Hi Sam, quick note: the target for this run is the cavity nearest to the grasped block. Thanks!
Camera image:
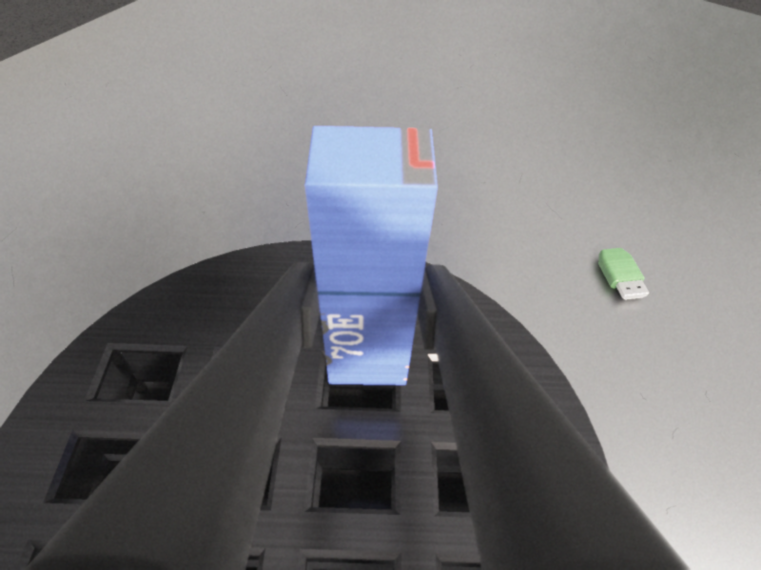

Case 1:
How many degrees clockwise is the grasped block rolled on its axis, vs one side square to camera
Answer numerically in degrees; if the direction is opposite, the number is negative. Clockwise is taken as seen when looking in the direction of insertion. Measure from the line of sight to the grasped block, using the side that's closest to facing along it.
0

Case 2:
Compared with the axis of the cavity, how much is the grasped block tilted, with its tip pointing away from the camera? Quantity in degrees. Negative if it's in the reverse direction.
0

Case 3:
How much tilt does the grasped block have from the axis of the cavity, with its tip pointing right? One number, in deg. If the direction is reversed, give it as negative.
0

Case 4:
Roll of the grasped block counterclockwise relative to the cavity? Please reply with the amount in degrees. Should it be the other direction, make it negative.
+1

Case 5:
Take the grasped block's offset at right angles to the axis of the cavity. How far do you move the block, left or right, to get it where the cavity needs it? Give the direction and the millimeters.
2.9 mm left

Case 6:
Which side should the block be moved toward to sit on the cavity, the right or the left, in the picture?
left

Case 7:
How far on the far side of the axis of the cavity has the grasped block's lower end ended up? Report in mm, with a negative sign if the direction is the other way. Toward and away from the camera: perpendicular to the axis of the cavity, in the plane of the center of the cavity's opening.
-0.3

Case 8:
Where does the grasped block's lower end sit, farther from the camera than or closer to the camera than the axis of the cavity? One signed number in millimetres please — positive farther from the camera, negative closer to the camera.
-0.3

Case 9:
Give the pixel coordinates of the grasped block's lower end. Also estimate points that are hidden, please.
[367, 359]

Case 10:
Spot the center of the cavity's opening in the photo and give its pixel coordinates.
[359, 380]

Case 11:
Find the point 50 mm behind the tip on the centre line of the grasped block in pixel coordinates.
[369, 269]

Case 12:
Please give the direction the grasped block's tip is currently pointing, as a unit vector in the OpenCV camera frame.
[-0.03, 0.60, 0.80]

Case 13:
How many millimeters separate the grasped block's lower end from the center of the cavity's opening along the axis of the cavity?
16.4 mm

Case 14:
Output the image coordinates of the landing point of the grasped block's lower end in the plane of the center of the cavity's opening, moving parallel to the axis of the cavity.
[367, 380]

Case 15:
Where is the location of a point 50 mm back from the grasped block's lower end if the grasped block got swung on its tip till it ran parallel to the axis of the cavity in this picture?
[369, 269]

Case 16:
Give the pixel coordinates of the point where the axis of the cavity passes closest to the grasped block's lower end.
[359, 358]
